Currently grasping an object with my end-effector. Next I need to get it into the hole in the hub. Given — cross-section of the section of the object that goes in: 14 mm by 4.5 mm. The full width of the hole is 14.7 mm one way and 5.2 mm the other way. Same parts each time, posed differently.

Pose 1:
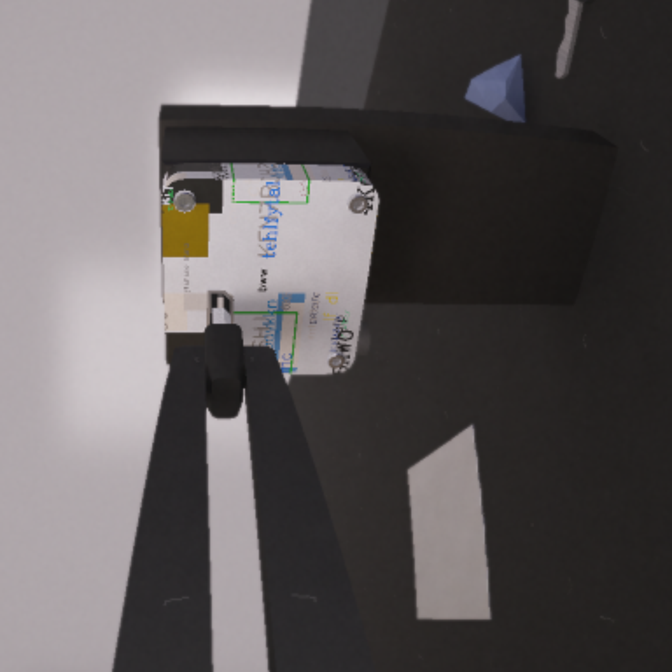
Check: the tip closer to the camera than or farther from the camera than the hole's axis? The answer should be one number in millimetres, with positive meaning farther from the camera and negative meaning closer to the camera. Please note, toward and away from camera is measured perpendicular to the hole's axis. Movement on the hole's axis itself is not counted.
0.0
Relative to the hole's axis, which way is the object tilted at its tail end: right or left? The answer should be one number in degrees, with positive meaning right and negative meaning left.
0.0
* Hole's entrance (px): (220, 316)
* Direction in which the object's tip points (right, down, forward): [0.00, -0.55, 0.84]

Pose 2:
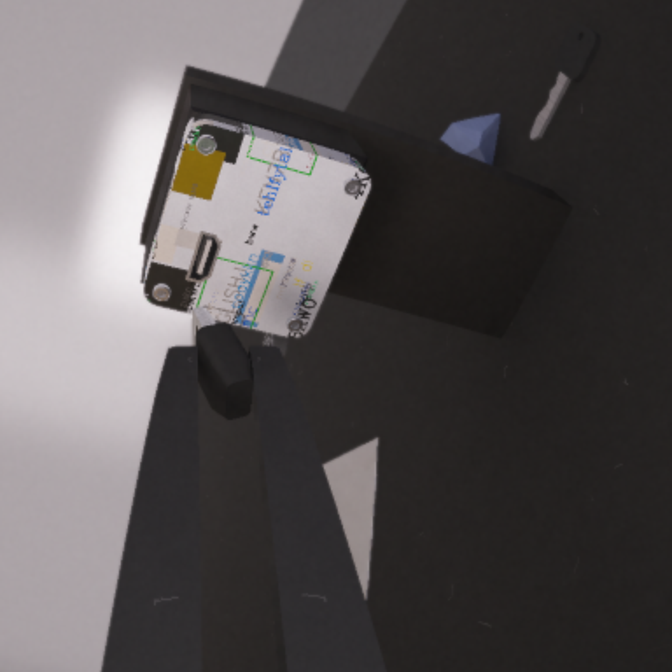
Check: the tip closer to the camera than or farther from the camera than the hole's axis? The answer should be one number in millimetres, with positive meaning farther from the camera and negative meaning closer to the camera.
4.7
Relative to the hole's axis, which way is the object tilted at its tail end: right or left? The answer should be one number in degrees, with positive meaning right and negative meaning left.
18.1
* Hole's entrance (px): (204, 258)
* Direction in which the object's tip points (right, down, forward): [-0.32, -0.59, 0.75]

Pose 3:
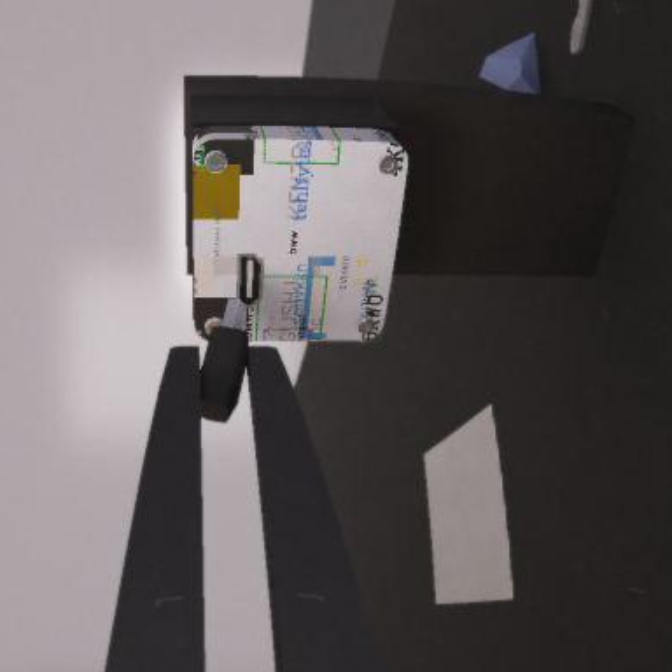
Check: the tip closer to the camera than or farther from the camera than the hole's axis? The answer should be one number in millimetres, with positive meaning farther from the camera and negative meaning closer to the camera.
2.9
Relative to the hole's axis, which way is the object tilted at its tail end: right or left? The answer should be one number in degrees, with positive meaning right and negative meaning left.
-17.1
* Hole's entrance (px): (250, 281)
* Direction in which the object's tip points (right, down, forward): [0.23, -0.82, 0.52]

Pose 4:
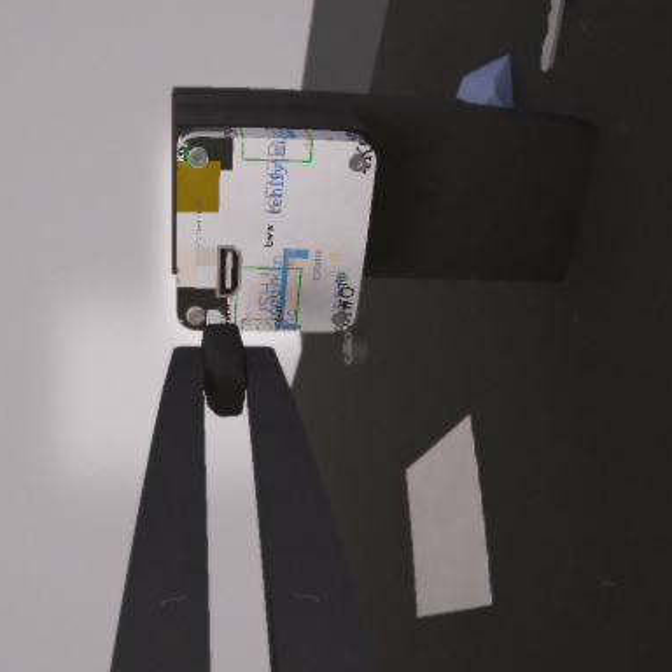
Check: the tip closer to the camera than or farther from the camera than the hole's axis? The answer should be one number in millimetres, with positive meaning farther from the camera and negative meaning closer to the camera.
6.3
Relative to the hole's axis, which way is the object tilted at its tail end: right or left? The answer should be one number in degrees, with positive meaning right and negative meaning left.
5.1
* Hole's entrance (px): (229, 271)
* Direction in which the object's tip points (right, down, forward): [-0.09, -0.49, 0.86]

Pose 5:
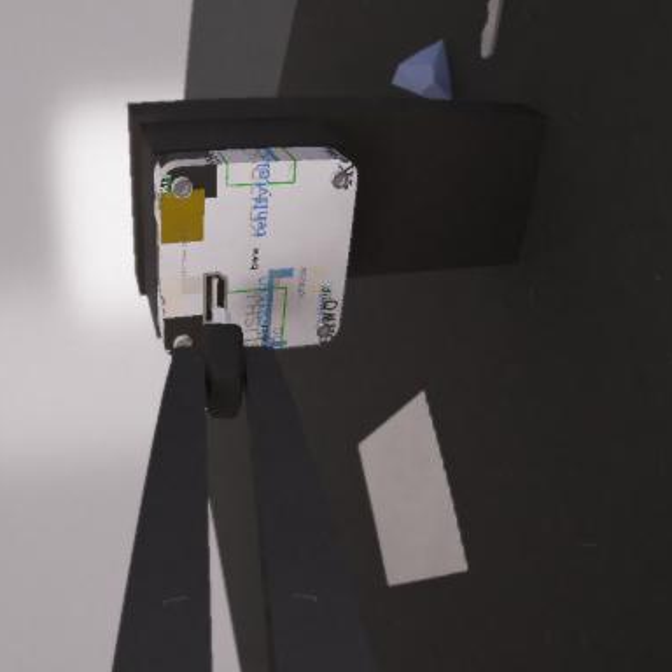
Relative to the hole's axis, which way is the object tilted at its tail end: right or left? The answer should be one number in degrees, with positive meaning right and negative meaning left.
-9.9
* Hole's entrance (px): (215, 297)
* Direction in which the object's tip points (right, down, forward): [0.00, -0.55, 0.84]

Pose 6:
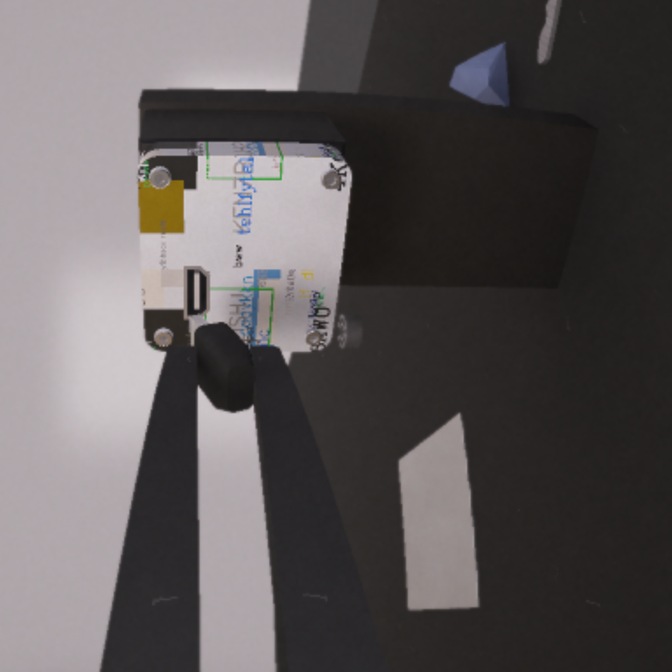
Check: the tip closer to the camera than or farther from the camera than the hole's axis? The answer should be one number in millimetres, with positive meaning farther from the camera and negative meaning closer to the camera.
5.9
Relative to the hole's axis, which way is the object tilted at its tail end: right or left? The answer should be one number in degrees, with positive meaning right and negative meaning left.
19.9
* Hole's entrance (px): (197, 293)
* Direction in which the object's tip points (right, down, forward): [-0.34, -0.38, 0.86]

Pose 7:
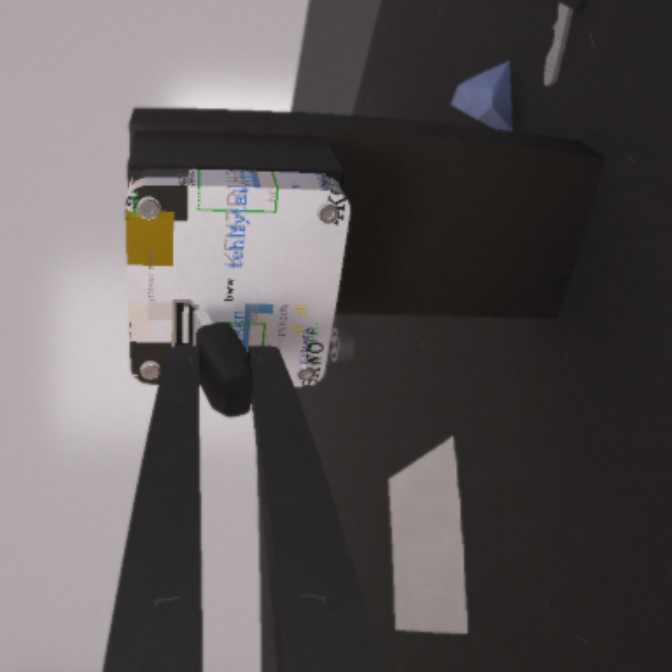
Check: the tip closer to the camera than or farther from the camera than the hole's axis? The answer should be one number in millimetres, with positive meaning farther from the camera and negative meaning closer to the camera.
0.4
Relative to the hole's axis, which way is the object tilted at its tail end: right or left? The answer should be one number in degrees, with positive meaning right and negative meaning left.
16.8
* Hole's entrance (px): (185, 326)
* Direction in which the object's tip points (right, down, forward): [-0.29, -0.51, 0.81]
